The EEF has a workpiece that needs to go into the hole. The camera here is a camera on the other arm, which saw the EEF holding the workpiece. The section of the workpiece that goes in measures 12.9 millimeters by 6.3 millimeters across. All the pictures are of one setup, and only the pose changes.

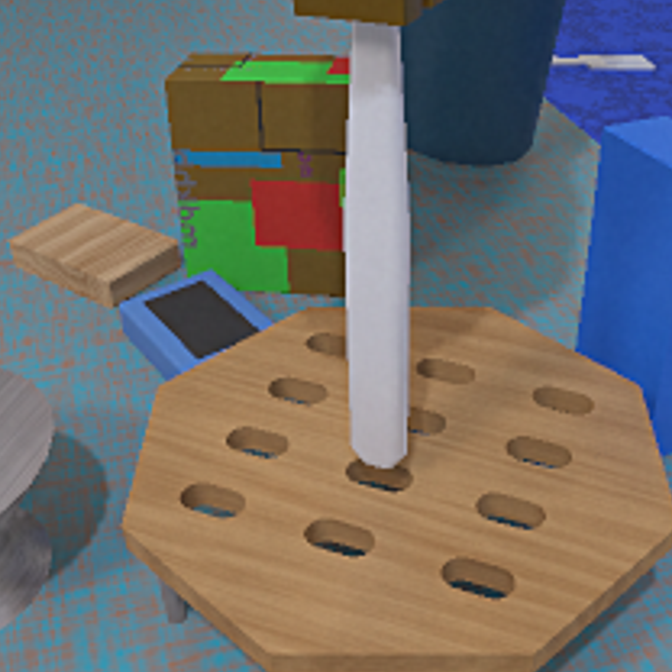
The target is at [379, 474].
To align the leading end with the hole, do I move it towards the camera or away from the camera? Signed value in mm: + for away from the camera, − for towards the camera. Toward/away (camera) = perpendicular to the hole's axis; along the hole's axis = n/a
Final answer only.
0.0

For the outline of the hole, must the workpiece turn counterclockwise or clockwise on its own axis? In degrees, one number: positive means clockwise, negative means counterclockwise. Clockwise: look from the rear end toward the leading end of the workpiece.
0

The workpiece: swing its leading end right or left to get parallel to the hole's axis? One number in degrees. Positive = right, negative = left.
0

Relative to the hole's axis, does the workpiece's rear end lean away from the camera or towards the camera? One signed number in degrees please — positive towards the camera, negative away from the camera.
0
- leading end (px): [379, 460]
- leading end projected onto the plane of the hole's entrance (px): [379, 474]
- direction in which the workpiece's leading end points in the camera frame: [-0.01, 0.69, 0.72]

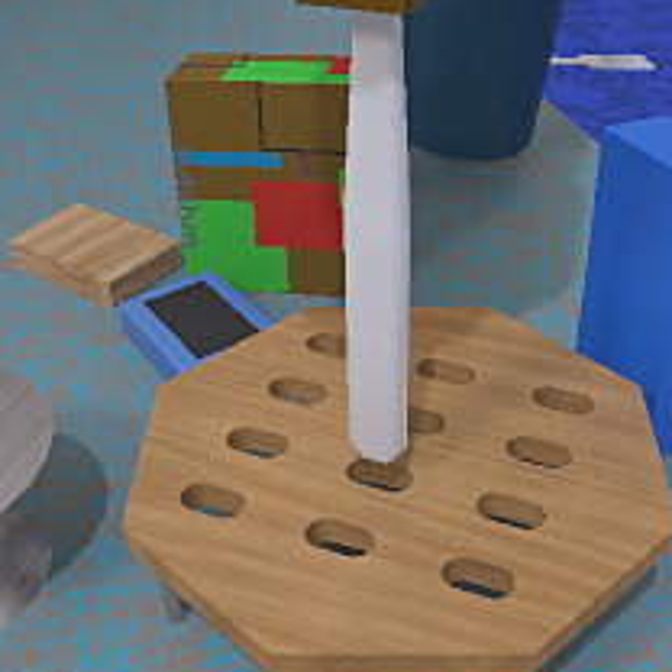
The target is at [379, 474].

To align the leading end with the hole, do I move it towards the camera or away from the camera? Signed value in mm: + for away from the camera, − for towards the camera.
+0.5

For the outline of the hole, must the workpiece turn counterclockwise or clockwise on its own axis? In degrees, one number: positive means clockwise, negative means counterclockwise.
0

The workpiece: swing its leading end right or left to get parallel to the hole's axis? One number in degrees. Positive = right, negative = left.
0

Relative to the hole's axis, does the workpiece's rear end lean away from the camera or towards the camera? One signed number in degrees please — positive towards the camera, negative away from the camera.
0
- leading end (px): [377, 454]
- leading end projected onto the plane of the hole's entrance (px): [378, 476]
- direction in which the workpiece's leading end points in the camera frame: [-0.02, 0.69, 0.72]

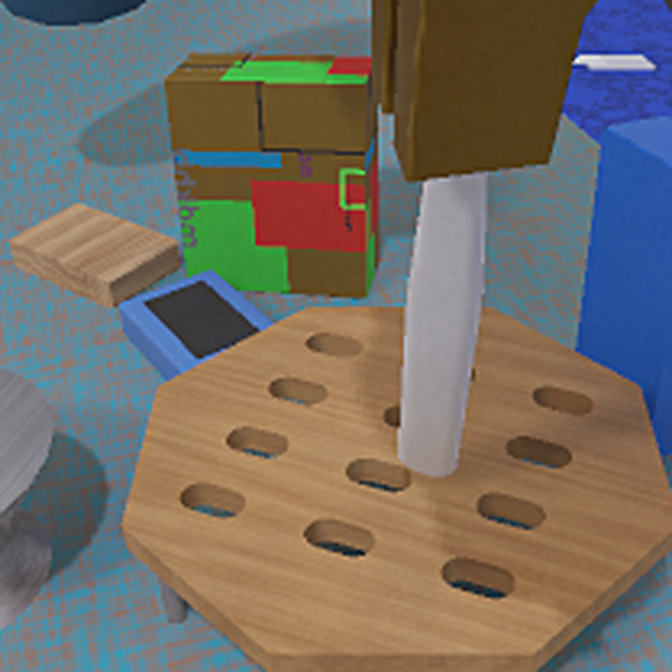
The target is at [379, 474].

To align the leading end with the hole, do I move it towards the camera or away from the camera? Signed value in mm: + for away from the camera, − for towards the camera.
+4.2

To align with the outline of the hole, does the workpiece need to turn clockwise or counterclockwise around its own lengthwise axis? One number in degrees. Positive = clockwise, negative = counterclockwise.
+4

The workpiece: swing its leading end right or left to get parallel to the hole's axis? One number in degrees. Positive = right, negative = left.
+1

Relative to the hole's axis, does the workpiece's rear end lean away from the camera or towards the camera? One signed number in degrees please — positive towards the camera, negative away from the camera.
+21
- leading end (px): [426, 467]
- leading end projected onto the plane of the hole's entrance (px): [426, 487]
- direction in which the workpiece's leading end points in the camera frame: [-0.04, 0.39, 0.92]

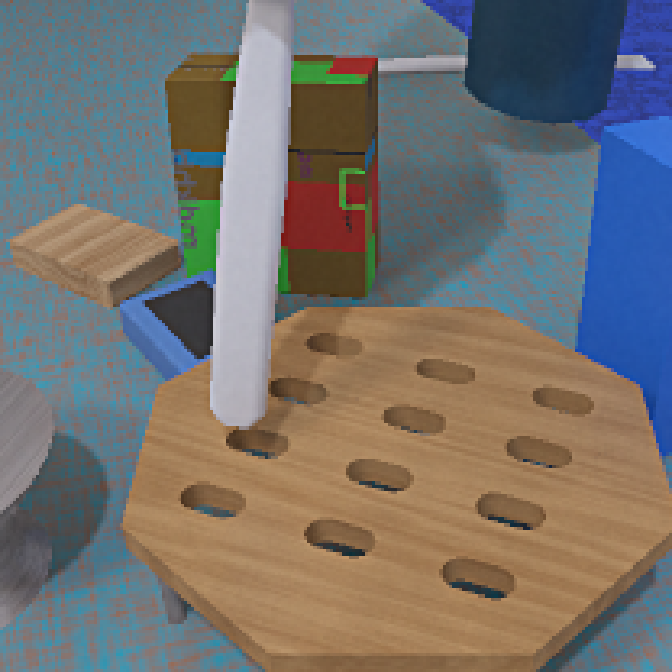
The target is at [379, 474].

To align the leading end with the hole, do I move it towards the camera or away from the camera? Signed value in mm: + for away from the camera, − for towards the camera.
-12.1

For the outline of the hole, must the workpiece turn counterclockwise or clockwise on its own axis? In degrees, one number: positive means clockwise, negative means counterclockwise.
+19

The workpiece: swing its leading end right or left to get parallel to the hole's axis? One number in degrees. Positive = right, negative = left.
+8

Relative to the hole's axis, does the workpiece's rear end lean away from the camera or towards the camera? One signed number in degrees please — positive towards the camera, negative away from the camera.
-4
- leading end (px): [237, 422]
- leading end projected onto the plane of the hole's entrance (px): [240, 450]
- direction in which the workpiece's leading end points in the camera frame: [-0.15, 0.75, 0.65]

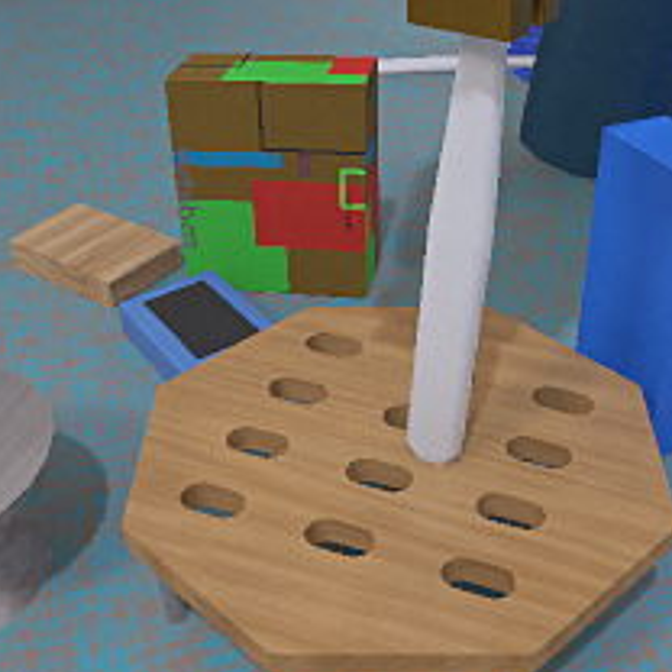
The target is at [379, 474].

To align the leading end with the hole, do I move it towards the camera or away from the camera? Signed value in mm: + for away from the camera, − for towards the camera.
-5.9

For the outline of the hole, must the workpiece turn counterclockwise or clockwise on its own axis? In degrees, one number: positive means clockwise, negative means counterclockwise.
+1

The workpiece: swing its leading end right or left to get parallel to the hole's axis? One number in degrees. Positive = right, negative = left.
+4

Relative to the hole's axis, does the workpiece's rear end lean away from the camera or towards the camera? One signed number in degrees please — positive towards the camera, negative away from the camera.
0
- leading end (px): [432, 456]
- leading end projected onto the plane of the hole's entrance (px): [432, 458]
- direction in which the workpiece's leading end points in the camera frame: [-0.09, 0.68, 0.72]

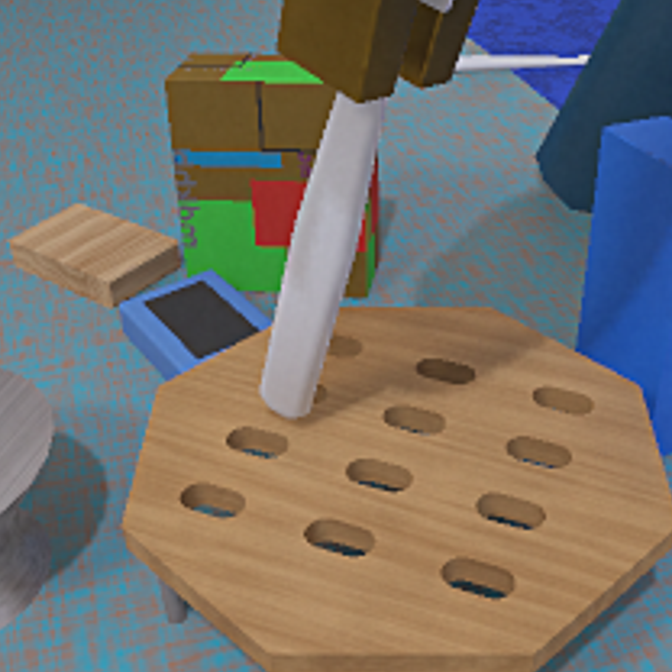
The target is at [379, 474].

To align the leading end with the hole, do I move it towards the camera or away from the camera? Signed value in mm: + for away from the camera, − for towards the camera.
-20.7

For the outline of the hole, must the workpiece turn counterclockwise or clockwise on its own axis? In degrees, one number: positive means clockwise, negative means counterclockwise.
-3

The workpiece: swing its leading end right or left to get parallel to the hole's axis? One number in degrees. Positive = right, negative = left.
+11

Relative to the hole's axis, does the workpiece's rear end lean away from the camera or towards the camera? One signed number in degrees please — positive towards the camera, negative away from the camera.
+19
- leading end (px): [283, 408]
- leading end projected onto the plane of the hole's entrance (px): [284, 422]
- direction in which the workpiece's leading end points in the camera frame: [-0.23, 0.42, 0.88]

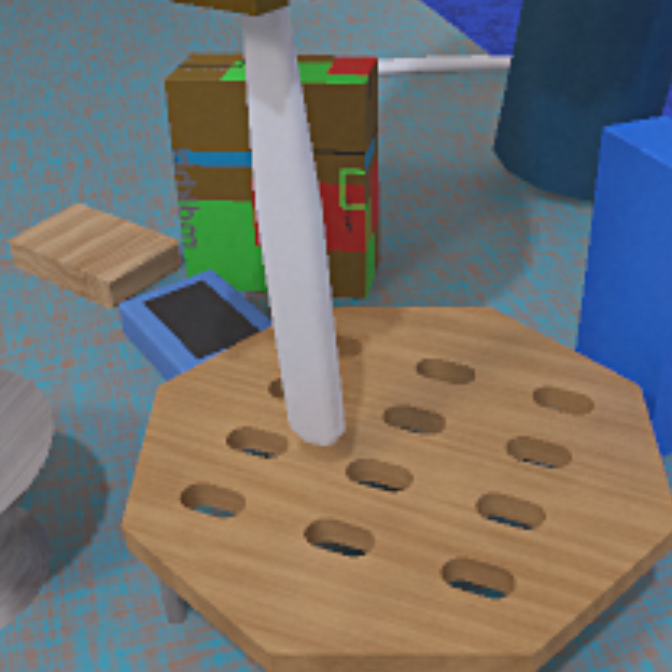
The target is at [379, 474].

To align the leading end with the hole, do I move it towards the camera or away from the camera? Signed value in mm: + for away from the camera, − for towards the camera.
-3.0

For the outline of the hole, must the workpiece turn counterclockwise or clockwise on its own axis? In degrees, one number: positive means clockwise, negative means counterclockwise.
+2

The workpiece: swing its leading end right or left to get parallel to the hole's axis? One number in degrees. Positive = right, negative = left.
-3

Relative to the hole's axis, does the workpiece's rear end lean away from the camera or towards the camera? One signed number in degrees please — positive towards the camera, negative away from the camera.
+4
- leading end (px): [318, 438]
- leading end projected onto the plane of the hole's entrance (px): [320, 468]
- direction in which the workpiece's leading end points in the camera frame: [0.03, 0.63, 0.78]
